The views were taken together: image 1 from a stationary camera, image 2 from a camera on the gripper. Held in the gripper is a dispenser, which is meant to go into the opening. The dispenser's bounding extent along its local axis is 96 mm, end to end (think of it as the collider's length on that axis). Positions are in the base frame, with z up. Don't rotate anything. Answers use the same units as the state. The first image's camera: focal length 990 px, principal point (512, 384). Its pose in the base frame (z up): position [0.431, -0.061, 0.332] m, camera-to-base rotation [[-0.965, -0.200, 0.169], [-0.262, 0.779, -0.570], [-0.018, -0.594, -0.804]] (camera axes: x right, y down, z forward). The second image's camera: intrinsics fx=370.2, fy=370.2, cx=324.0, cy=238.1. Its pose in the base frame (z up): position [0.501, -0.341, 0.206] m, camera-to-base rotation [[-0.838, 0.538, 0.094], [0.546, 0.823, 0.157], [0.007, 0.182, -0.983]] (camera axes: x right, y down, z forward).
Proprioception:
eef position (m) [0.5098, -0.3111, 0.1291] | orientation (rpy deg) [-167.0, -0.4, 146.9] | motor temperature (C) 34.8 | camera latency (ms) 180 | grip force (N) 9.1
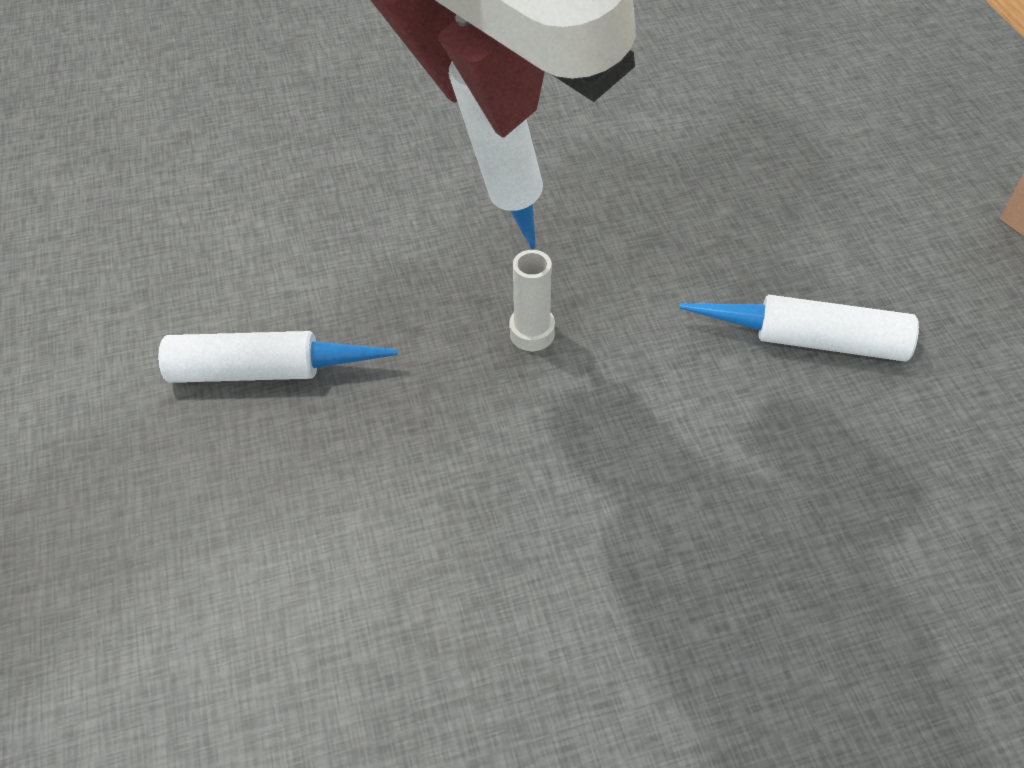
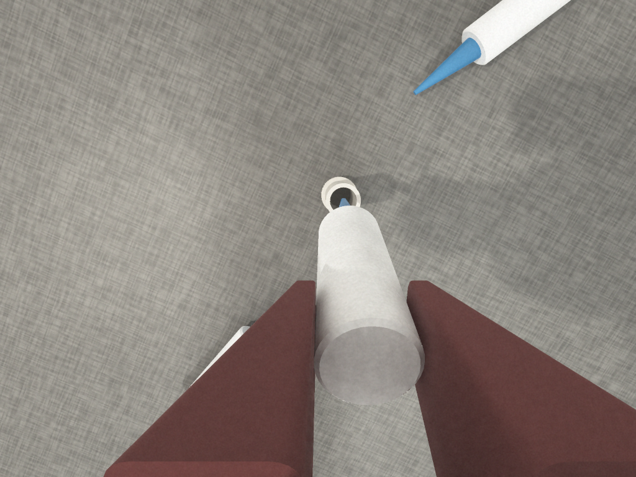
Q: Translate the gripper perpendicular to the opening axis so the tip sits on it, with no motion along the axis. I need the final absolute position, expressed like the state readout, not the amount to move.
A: [0.5100, -0.3102, 0.1291]
